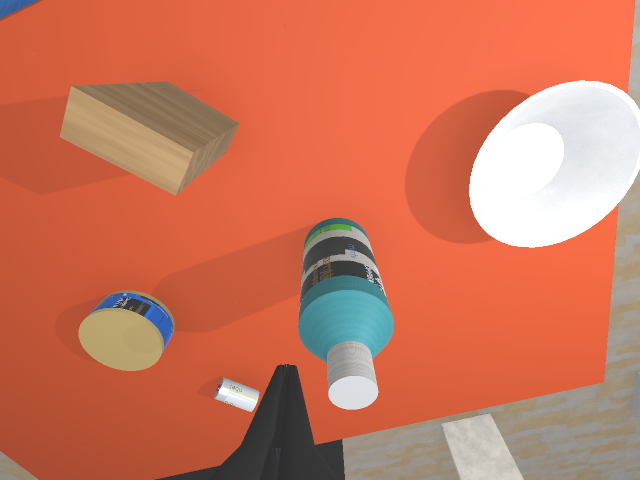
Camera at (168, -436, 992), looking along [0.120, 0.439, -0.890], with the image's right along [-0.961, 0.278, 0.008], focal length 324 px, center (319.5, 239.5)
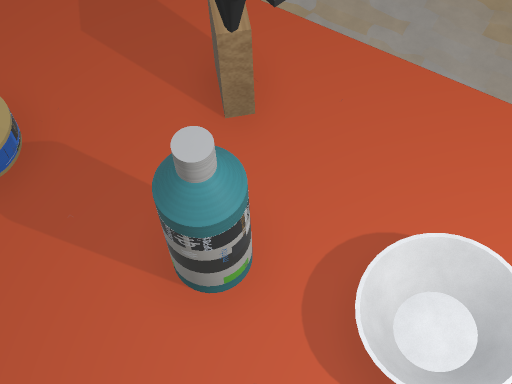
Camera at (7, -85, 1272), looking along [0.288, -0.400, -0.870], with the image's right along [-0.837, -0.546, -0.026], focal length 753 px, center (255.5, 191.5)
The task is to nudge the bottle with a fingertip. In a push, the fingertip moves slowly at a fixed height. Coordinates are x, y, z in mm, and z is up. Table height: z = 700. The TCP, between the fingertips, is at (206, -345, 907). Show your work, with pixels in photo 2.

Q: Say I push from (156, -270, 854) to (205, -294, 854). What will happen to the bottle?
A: Center of mass: (205, 217)
Path: (235, 192) to (194, 132)
The push is 154 mm up, and the edge of the base is 33 mm past the center of mass.
Tipping takes table friction over about 0.2, and most tables have more.
Answer: It starts to tip over.
